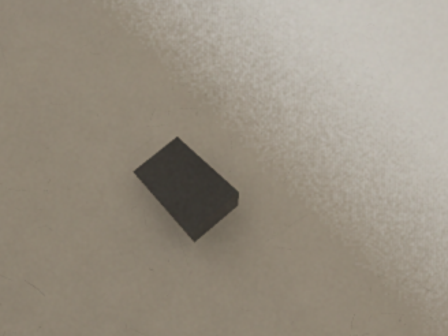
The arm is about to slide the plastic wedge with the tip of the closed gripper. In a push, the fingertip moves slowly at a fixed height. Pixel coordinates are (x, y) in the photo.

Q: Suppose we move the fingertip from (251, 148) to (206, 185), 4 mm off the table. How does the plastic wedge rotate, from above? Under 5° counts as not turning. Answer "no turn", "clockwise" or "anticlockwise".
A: no turn
